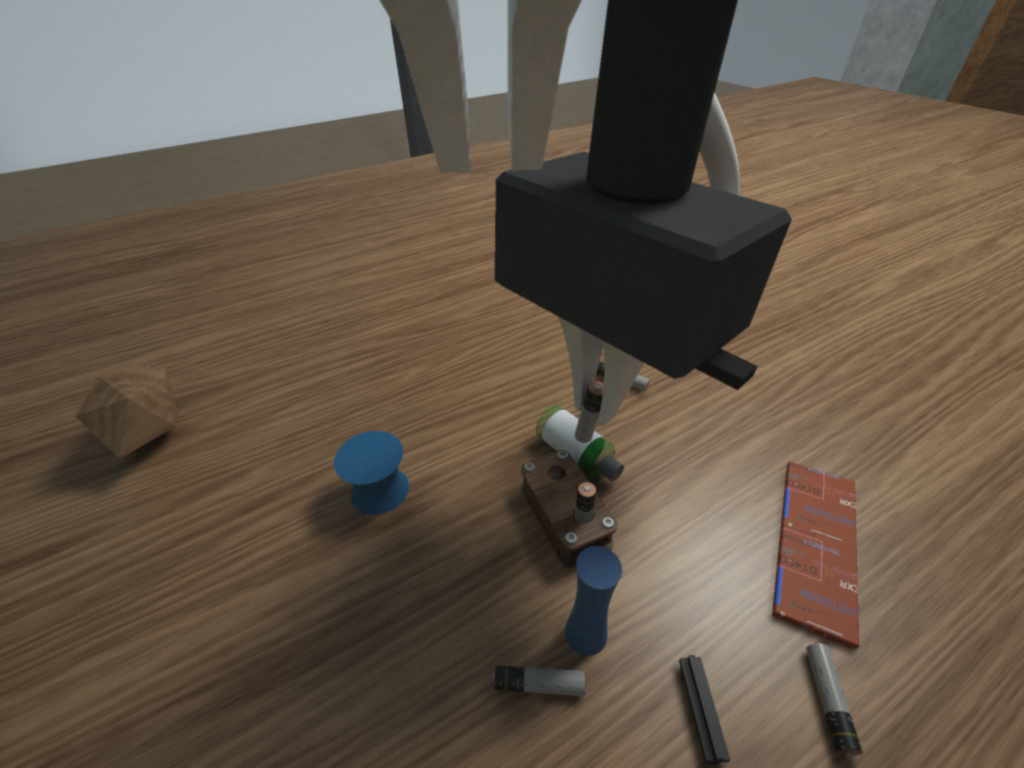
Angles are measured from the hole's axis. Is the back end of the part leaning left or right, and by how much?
Right, 6°
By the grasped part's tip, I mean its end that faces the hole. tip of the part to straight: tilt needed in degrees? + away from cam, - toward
-7°
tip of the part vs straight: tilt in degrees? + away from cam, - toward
+7°
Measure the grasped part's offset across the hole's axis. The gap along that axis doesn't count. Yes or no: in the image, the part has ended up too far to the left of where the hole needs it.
No
